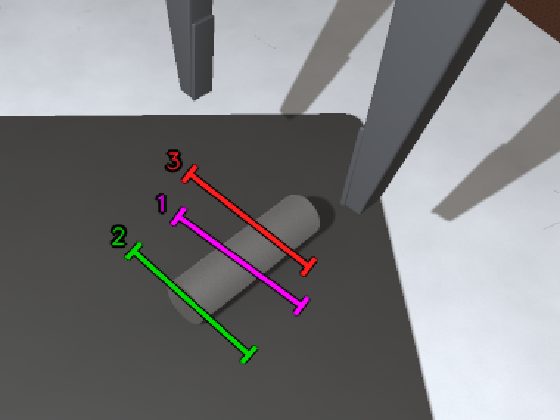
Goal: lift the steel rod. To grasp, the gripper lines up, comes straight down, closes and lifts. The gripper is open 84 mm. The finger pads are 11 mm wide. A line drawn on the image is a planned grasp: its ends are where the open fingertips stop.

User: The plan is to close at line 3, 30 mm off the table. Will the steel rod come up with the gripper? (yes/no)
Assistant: no
